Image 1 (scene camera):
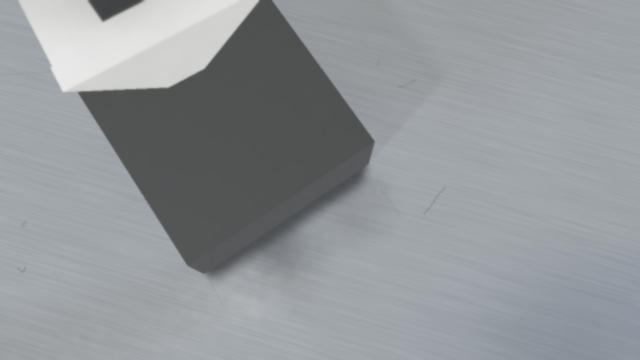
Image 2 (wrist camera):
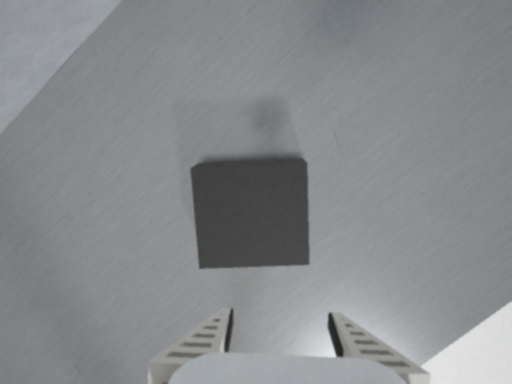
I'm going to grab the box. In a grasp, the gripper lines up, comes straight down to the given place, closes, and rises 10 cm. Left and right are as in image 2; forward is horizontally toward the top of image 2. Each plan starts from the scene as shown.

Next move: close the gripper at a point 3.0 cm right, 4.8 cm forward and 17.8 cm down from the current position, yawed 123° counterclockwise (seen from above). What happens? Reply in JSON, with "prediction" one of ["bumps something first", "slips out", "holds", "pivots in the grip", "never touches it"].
{"prediction": "slips out"}

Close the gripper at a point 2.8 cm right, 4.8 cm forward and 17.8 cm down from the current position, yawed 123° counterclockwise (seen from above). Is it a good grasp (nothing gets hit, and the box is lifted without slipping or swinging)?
No.

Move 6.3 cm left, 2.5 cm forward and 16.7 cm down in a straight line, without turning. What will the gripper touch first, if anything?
The box

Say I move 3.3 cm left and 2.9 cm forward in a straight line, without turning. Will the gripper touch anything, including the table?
No

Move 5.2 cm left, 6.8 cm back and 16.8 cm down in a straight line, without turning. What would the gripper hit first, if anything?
Nothing
